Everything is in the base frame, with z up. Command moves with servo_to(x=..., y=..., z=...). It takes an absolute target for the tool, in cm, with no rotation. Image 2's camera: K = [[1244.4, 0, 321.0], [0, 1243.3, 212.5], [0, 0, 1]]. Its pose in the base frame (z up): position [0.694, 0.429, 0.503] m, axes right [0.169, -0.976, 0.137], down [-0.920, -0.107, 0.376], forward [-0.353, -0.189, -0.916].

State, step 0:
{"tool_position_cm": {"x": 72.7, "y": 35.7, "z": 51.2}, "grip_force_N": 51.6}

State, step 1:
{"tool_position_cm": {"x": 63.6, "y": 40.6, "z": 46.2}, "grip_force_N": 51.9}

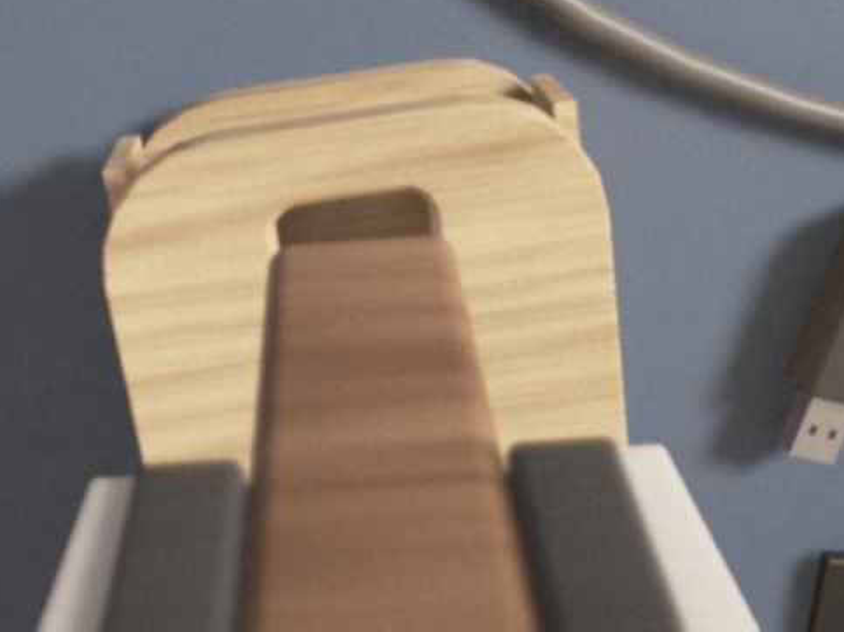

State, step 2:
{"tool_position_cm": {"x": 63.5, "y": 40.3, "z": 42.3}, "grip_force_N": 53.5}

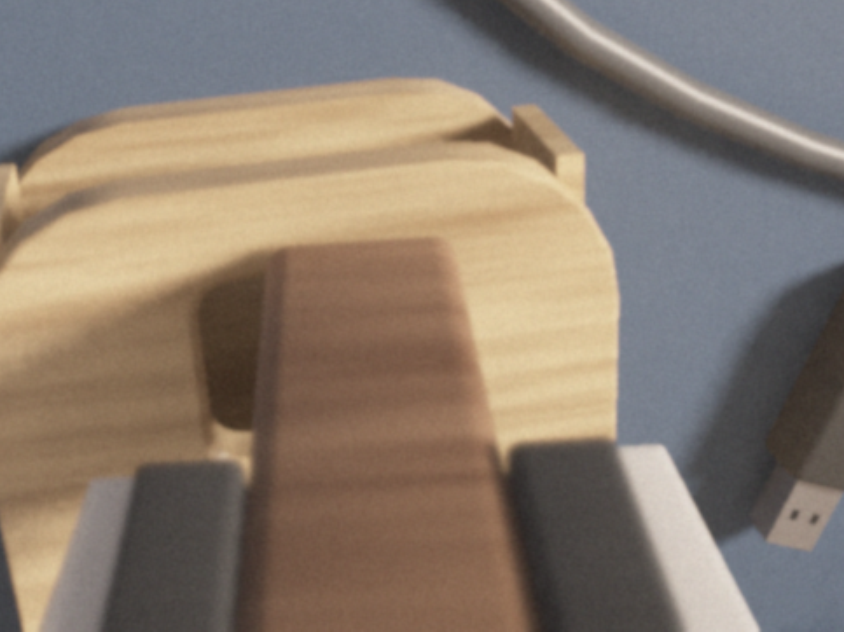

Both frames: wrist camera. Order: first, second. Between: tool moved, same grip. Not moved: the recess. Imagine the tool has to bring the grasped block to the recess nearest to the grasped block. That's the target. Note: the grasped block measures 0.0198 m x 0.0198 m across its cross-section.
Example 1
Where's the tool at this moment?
{"x": 63.5, "y": 40.3, "z": 42.3}
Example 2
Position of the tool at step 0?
{"x": 72.7, "y": 35.7, "z": 51.2}
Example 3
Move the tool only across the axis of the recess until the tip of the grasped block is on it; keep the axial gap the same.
servo_to(x=62.7, y=40.8, z=42.3)
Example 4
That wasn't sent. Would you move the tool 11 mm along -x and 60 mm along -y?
servo_to(x=62.4, y=34.3, z=42.3)
